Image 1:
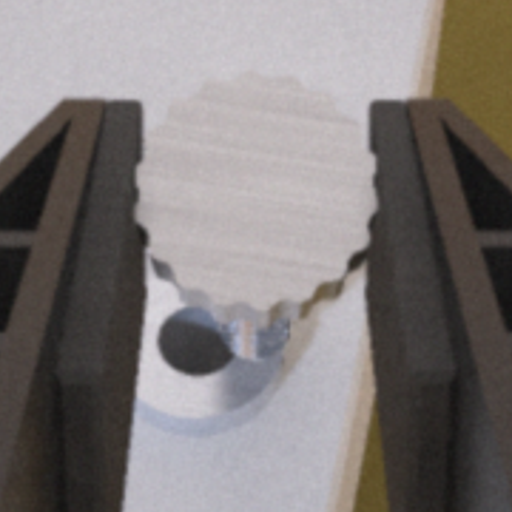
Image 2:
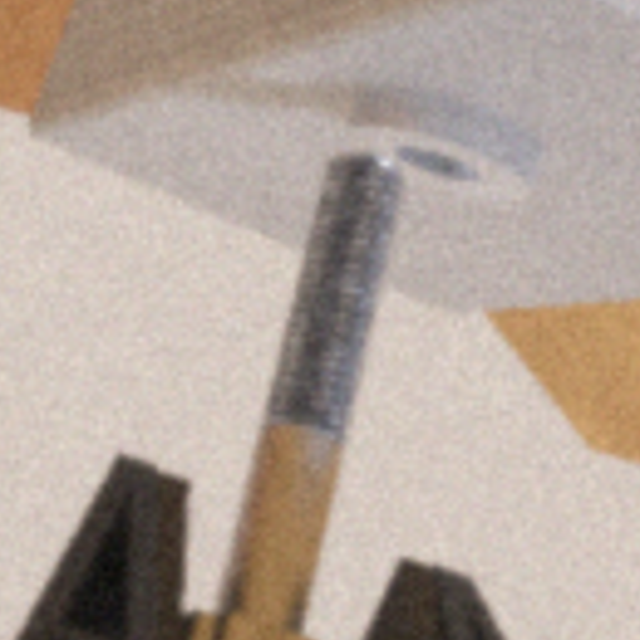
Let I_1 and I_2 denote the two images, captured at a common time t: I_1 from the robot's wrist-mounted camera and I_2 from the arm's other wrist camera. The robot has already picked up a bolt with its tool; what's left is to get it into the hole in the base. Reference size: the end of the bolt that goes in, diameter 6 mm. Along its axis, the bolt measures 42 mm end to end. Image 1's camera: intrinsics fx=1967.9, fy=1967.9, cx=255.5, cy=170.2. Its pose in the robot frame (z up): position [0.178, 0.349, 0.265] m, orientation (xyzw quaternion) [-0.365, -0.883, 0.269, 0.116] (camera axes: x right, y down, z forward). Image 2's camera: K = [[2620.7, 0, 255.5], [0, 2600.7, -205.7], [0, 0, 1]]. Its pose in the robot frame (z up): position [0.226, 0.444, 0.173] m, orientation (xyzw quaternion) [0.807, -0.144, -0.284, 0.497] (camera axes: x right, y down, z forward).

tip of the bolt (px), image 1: [256, 324]
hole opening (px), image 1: [197, 340]
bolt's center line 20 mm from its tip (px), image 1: [256, 269]
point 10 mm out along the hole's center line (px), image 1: [195, 275]
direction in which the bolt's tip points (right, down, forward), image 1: [0.00, 0.26, 0.96]
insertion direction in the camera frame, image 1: [-0.01, 0.56, 0.83]
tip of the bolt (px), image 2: [366, 172]
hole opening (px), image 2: [437, 164]
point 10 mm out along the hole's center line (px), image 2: [395, 298]
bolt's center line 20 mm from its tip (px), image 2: [305, 426]
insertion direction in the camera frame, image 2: [0.32, -0.88, 0.34]
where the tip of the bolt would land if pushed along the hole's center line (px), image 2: [376, 141]
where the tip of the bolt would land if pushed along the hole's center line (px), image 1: [255, 338]

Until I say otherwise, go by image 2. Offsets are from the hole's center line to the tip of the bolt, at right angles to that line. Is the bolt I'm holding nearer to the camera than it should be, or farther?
It's nearer than it should be.

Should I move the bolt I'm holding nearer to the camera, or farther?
I should move it farther.

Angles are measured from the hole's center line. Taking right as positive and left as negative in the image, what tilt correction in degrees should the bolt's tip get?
4°

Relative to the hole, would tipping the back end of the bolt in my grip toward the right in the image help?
No

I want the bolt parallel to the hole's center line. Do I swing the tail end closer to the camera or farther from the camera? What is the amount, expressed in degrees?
18° farther

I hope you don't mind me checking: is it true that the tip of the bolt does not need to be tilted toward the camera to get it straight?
No

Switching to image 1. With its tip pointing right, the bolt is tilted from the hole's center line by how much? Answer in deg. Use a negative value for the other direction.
1

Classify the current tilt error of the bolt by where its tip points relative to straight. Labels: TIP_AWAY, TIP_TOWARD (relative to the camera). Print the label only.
TIP_AWAY

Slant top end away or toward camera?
away
